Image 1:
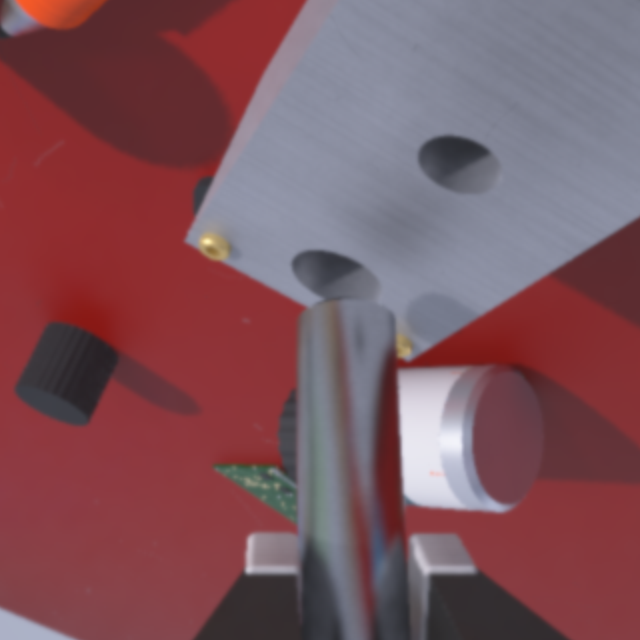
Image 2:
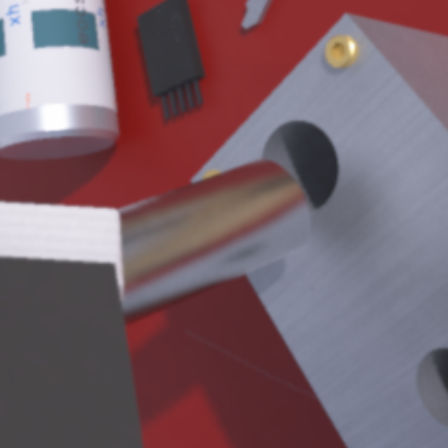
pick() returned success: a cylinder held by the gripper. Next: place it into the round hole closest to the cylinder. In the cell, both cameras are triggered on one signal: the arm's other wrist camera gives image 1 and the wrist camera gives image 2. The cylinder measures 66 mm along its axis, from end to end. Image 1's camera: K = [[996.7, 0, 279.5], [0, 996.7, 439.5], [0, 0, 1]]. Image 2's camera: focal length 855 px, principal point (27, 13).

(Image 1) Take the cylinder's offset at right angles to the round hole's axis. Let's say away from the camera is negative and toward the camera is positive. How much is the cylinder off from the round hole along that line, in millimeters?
+6.7 mm

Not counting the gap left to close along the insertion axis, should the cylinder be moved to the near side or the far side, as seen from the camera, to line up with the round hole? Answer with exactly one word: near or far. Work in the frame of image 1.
far

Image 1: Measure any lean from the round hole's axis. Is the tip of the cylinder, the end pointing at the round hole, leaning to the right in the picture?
No

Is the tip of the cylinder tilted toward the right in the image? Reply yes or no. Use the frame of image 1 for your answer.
no

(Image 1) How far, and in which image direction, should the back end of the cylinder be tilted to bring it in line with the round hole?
21° to the left

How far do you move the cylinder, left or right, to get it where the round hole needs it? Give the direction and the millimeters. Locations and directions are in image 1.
4.3 mm left

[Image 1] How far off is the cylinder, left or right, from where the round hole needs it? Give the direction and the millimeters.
4.3 mm right
